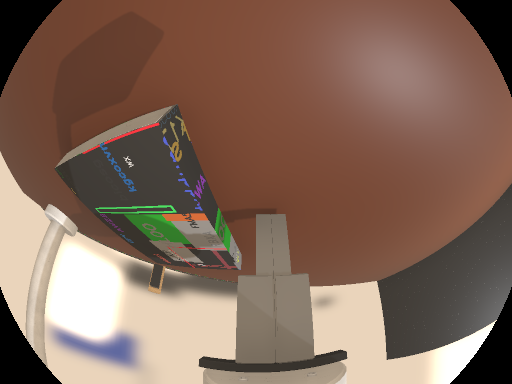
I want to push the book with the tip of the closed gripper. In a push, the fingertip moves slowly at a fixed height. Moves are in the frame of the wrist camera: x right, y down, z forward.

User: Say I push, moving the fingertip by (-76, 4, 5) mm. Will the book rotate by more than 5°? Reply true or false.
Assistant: false

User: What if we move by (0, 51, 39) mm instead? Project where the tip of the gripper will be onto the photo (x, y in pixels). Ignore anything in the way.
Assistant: (266, 257)

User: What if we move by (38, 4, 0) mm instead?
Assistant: (316, 220)
